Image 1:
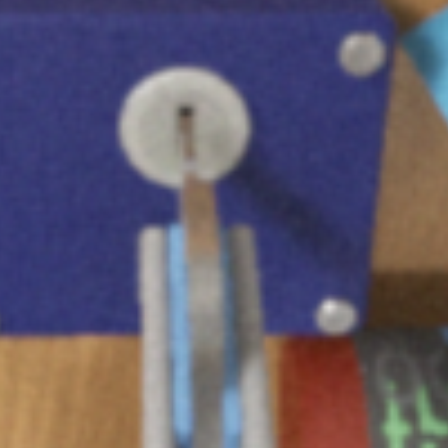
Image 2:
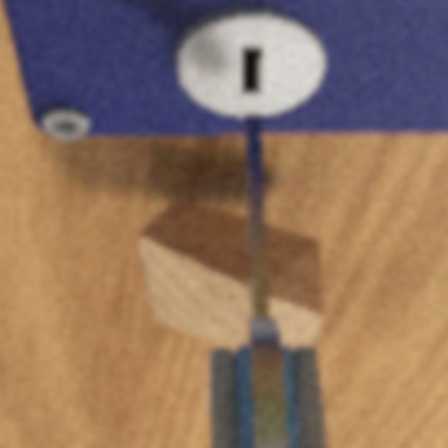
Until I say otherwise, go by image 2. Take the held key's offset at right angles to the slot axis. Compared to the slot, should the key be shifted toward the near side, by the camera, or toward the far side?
Toward the near side, 2.6 mm.

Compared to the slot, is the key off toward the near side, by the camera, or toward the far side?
Toward the far side, 2.6 mm.
